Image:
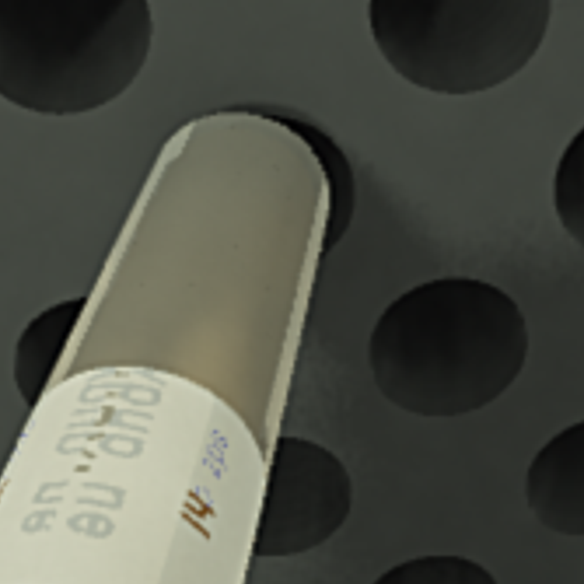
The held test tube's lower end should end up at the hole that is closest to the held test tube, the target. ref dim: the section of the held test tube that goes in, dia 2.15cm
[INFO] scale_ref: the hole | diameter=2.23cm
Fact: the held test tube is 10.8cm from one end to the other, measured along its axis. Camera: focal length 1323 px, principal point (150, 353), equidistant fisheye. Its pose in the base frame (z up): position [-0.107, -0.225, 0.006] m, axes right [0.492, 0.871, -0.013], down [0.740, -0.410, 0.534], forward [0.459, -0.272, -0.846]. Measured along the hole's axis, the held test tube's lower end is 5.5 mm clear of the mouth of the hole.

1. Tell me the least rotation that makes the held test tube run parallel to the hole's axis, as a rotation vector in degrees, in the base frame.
[-11, 4, 0]
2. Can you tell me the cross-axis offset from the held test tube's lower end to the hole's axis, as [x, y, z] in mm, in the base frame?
[4.9, 1.5, 0.0]
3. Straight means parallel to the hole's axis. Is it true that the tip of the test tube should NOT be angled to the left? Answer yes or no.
no
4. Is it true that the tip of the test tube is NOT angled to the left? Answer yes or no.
yes
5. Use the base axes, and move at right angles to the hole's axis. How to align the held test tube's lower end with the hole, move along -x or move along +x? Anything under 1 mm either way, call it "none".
+x
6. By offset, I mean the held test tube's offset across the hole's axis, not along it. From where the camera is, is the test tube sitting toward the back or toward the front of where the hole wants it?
front
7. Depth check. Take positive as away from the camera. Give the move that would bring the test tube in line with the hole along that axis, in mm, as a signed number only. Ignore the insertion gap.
+4.0
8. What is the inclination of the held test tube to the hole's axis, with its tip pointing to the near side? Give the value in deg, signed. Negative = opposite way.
0
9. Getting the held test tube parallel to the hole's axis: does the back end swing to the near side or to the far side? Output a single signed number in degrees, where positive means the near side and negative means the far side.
0
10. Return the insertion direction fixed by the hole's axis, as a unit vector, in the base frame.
[0.00, 0.00, -1.00]
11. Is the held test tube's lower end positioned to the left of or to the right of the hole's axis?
Left
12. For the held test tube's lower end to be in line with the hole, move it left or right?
Right
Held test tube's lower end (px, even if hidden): (241, 190)
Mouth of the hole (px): (267, 197)
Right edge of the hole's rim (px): (355, 186)
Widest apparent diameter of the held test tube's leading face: 160 px
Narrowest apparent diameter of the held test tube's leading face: 139 px
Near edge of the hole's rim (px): (257, 116)
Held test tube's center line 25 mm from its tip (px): (203, 298)
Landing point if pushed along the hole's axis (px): (239, 172)
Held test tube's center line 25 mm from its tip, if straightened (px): (252, 293)
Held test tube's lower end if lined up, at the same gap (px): (270, 217)
